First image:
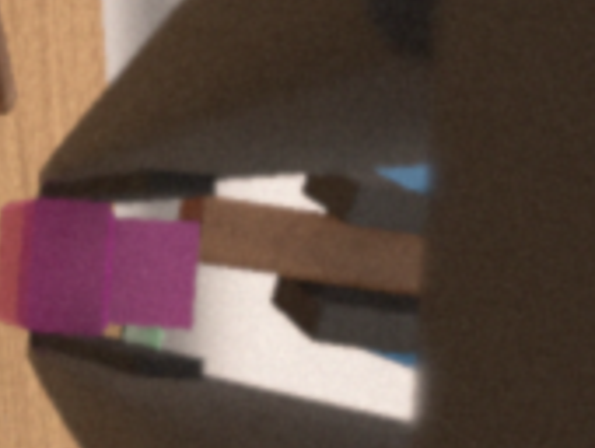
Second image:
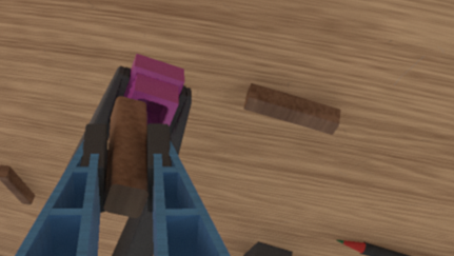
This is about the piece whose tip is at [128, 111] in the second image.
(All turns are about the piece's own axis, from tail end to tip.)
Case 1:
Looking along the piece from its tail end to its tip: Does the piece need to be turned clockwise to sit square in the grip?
no
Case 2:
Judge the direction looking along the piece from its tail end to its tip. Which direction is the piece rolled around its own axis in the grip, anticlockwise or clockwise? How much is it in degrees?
clockwise, 15.9°
